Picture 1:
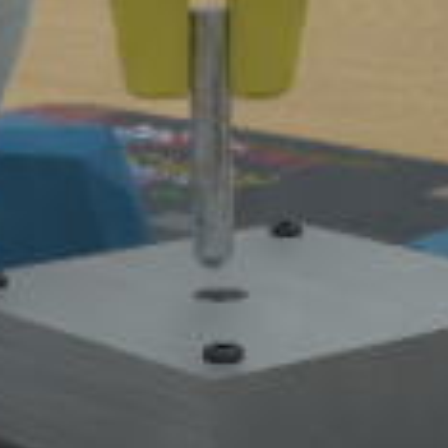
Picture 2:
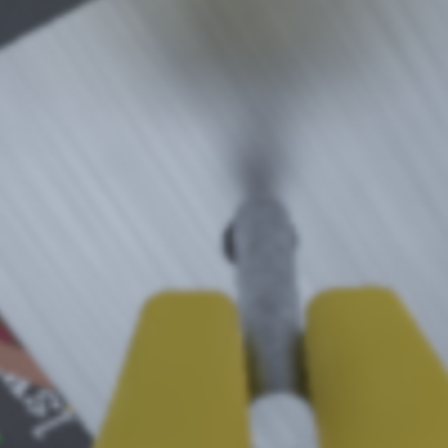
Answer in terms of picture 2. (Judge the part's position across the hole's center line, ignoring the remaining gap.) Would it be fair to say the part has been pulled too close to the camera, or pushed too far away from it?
pulled
